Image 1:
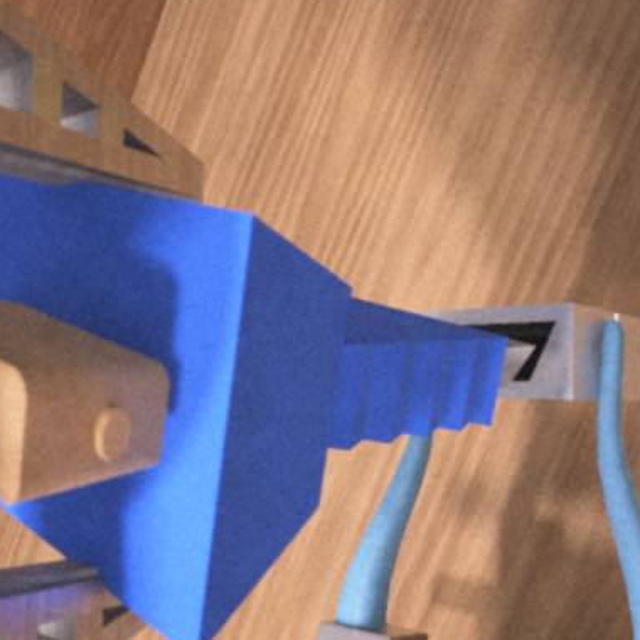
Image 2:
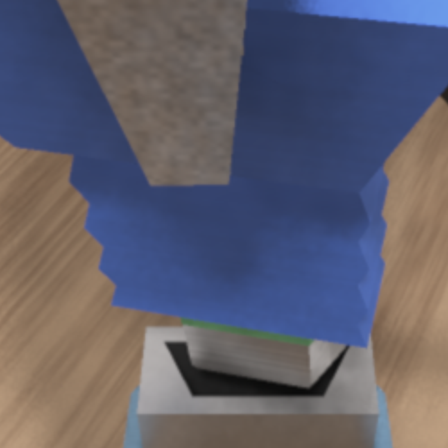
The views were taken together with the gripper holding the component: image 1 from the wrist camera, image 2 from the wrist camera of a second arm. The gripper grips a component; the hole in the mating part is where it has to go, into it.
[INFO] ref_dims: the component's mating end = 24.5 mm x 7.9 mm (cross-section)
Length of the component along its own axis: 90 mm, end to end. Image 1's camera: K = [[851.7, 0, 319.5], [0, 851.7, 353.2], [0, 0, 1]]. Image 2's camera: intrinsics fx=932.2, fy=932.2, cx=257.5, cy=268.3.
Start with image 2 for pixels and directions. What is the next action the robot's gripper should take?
Swing the component's back end 4° to the right and 5° further from the camera, pivoting on its tip. Roll it 14° anticlockwise, as seen from its back end. Then push it straight in.
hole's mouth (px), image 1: (480, 352)
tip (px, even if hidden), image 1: (471, 351)
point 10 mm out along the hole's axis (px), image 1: (450, 349)
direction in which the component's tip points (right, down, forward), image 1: [0.70, -0.04, 0.71]
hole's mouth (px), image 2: (258, 368)
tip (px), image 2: (258, 355)
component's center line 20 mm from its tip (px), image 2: (246, 268)
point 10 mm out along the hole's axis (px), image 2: (258, 324)
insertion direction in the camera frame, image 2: [0.00, 0.68, 0.73]
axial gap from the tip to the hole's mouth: 3.1 mm
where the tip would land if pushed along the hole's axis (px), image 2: (258, 368)
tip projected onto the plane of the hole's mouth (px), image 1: (480, 352)
